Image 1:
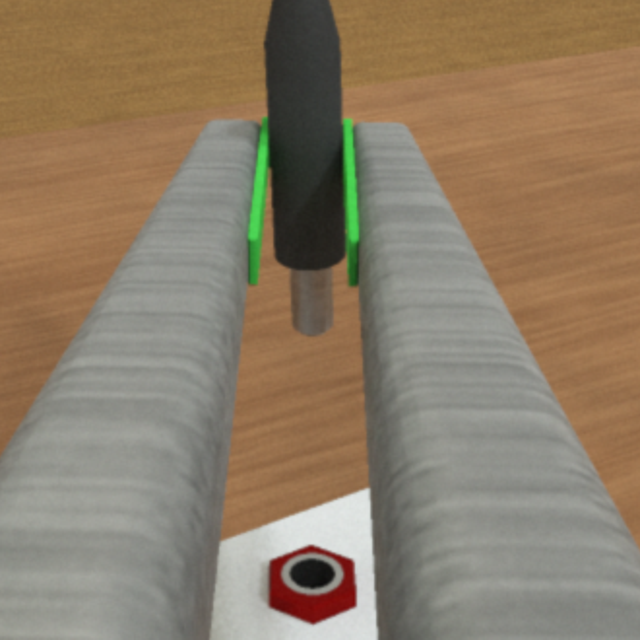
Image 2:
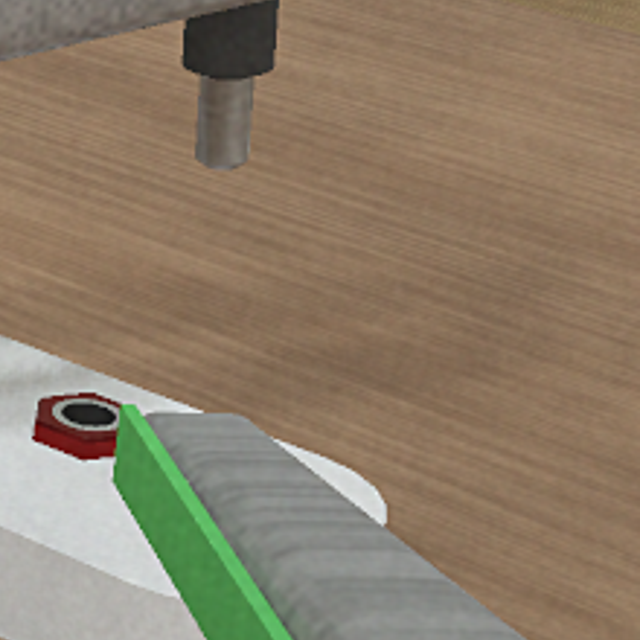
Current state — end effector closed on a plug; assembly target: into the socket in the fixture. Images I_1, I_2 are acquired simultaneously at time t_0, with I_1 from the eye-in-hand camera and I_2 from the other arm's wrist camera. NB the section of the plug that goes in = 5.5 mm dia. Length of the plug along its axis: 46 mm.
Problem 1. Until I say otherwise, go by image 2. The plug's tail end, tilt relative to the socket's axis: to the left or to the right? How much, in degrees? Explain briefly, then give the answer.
Tip at (221, 164)
10 mm back along its center line: (227, 73)
If it were straight, that would be at (234, 74)
The difference has a component of 7.6 px to the left
At about 9.98 px/mm, that's 7.6 / 9.98 = 0.8 mm
Its tail end leans asin(0.8 / 10) = 5° that way, so its tip points to the right
Answer: Left, 5°
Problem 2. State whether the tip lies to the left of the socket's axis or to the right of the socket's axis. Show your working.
Tip at (221, 164), socket at (88, 415)
Gap along the axis ≈ 28.6 mm
Pushed straight in, it lands at (185, 405)
Its miss has a component of 94.0 px to the right
Scale that way ≈ 9.38 px/mm
Offset = 94.0 / 9.38 = 10.0 mm
Answer: Right
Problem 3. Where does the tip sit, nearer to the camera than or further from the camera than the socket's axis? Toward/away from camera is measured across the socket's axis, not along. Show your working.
Image 2: tip at (221, 164), socket at (88, 415)
Image 1: tip at (313, 328), socket at (312, 573)
Let g be the gap along the axis, d the offset away from image 2's camera, and s the offset to the right in image 2
s ≈ 10.0 mm
In image 2 it looks 28.3 mm out along the axis: 0.9 g + 0.44 d - 0.01 s = 28.3
In image 1 it looks -0.3 mm across the axis (right is positive): -0.87 d + 0.49 s = -0.3
Solving: g = 28.6 mm, d = 6.0 mm
Answer: Further
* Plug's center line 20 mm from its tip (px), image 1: (307, 189)
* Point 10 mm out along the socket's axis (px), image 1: (313, 506)
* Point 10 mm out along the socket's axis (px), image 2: (99, 332)
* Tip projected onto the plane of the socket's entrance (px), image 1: (310, 517)
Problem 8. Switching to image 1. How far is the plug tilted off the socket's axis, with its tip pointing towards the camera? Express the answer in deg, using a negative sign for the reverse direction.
-4
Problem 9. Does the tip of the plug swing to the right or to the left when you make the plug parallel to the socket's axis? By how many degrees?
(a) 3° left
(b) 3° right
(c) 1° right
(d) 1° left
a
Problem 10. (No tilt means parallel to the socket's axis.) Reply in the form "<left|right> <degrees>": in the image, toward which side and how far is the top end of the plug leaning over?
left 3
